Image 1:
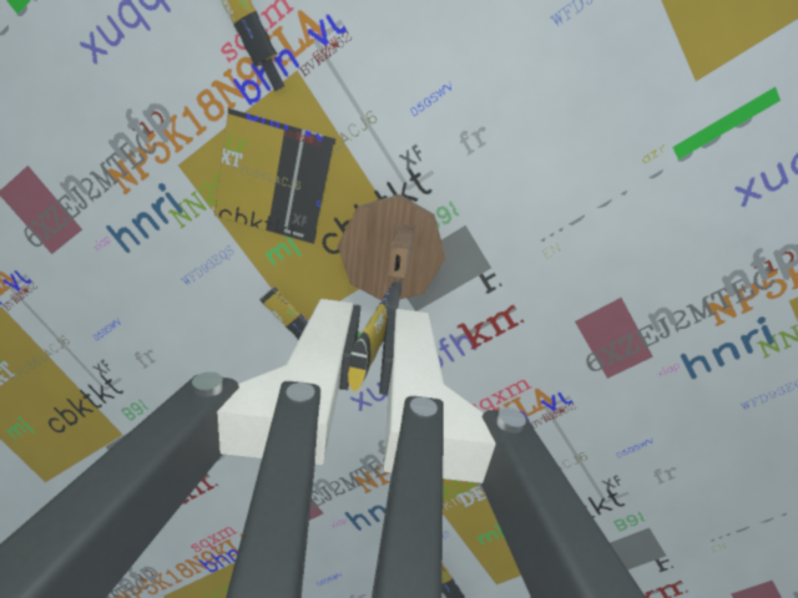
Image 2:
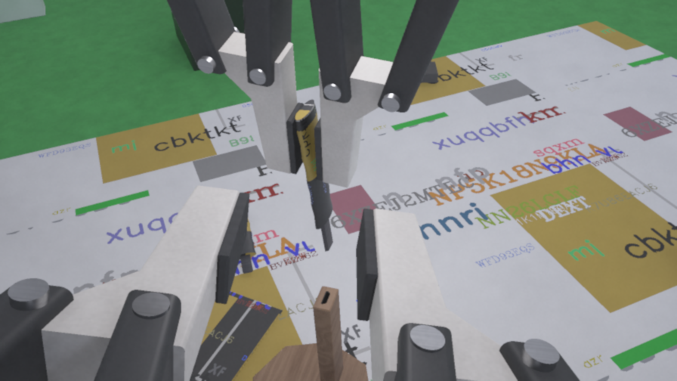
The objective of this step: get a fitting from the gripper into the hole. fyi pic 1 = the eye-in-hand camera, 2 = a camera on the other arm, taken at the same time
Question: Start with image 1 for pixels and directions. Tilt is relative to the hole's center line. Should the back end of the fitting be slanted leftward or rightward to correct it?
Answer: It should be slanted rightward.

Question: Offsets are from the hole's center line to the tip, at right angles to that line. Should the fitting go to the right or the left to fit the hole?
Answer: It should go to the left.

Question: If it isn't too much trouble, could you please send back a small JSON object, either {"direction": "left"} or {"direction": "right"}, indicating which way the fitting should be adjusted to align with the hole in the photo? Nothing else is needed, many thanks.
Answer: {"direction": "left"}

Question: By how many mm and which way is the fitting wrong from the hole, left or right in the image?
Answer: 3.1 mm right
